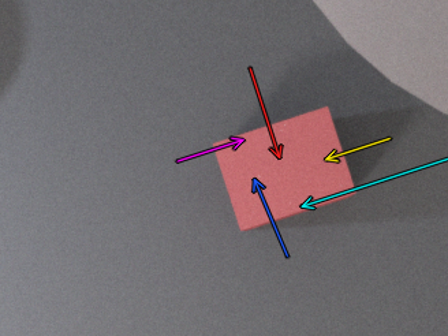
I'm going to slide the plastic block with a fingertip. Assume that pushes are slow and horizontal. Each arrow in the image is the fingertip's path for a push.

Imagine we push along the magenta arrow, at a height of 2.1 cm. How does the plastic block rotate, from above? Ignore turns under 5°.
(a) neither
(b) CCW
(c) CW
c
